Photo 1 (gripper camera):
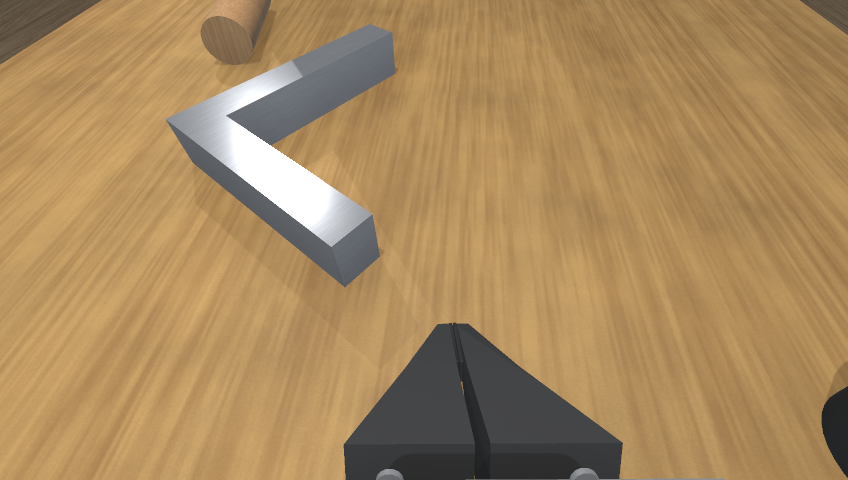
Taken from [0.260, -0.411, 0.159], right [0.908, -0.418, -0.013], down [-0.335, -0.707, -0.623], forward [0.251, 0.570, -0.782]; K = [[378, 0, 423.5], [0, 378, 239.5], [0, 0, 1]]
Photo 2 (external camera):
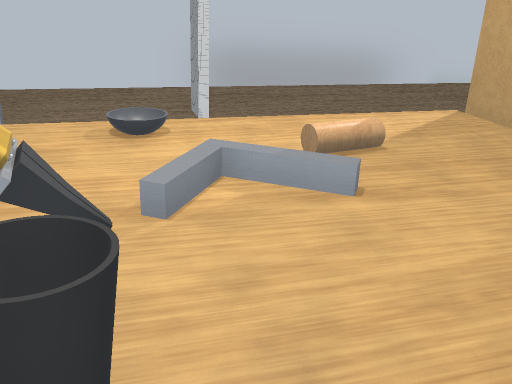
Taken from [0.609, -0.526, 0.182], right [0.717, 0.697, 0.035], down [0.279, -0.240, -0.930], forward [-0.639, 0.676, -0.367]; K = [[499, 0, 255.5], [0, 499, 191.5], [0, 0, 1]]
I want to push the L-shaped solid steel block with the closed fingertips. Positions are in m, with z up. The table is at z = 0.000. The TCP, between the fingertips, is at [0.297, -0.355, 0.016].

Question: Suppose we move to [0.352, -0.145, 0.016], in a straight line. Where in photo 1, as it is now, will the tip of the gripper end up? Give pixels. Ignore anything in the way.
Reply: [390, 69]

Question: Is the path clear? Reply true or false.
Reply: true
